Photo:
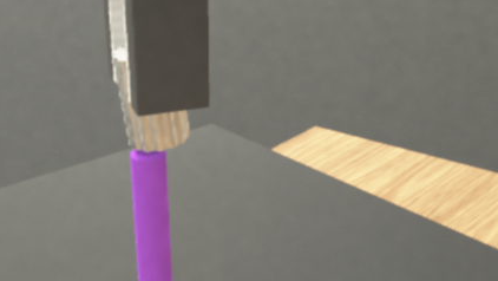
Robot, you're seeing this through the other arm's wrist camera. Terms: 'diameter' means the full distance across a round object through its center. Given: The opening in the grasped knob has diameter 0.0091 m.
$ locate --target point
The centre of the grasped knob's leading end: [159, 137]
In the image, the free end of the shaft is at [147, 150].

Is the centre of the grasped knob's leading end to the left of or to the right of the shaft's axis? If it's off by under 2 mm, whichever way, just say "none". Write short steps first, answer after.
Leading end at [159, 137], shaft at [147, 150]
Gap along the axis ≈ 2.8 mm
Pushed straight on, it lands at [160, 148]
Its miss has a component of 12.3 px to the right
Scale that way ≈ 4.11 px/mm
Offset = 12.3 / 4.11 = 3.0 mm
Answer: right
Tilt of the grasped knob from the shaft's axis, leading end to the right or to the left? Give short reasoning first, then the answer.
Leading end at [159, 137]
10 mm back along its center line: [153, 99]
If it were straight, that would be at [157, 98]
The difference has a component of 4.6 px to the left
At about 4.22 px/mm, that's 4.6 / 4.22 = 1.1 mm
Its back end leans asin(1.1 / 10) = 6° that way, so its leading end points to the right
Answer: right
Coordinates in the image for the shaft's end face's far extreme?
[147, 144]
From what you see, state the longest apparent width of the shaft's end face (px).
28
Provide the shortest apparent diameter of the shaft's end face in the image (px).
11
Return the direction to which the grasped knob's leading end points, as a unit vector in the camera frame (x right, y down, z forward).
[0.16, 0.87, 0.47]
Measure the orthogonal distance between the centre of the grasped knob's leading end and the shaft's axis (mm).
3.1
